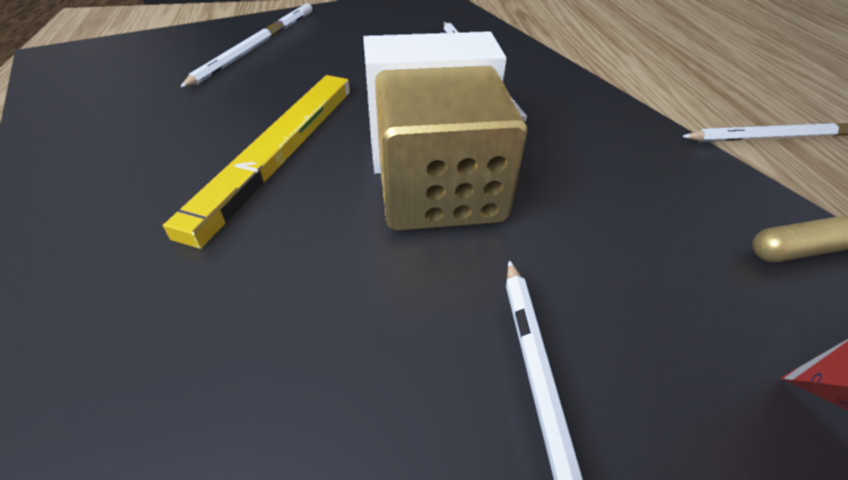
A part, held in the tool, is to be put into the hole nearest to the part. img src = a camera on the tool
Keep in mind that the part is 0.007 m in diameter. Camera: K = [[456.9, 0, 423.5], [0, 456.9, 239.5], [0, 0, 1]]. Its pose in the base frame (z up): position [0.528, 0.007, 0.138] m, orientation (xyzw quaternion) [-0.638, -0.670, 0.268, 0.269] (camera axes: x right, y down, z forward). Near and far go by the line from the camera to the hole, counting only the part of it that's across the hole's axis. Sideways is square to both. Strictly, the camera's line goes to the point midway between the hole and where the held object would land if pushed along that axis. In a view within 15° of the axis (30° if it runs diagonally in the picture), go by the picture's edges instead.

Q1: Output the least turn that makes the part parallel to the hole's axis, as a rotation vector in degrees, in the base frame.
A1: [0, 0, 4]
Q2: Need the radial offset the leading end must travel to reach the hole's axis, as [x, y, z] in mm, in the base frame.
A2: [0.1, -0.8, 0.2]
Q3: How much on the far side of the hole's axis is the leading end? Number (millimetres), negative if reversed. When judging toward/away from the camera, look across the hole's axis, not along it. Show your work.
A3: Leading end at (509, 262), hole at (489, 210)
Gap along the axis ≈ 29.0 mm
Pushed straight in, it lands at (491, 210)
Its miss has a component of 0.9 px away from the camera
Scale that way ≈ 1.71 px/mm
Offset = 0.9 / 1.71 = 0.5 mm
So: 0.5
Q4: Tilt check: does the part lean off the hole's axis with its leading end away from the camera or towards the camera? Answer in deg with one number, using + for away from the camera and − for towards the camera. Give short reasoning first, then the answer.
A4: Leading end at (509, 262)
50 mm back along its center line: (543, 388)
If it were straight, that would be at (554, 387)
The difference has a component of 1.8 px towards the camera
At about 1.43 px/mm, that's 1.8 / 1.43 = 1.3 mm
Its rear end leans asin(1.3 / 50) = 1° that way, so its leading end points away from the camera
So: 1
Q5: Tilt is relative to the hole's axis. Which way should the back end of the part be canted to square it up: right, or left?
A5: It should be canted right.
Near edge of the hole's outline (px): (487, 203)
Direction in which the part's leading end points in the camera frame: [-0.07, -0.71, 0.70]
